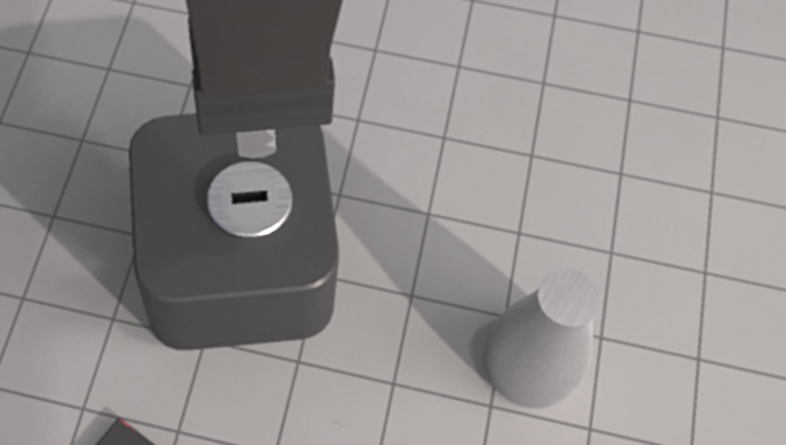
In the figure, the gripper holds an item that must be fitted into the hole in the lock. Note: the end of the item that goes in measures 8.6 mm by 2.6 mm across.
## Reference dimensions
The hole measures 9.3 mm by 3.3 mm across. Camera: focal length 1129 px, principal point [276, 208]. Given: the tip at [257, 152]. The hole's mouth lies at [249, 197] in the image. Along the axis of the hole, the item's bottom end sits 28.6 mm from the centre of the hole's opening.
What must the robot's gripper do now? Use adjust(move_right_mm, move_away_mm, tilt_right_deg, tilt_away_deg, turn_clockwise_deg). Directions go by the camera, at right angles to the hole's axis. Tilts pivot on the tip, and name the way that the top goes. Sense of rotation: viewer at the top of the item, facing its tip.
adjust(-2.5, 3.4, 0, 13, 0)
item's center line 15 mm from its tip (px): [256, 131]
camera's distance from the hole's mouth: 28.7 cm
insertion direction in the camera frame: [0.01, 0.46, 0.89]
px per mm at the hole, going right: 3.9
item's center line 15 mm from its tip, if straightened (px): [256, 117]
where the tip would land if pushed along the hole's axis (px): [259, 208]
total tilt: 13°
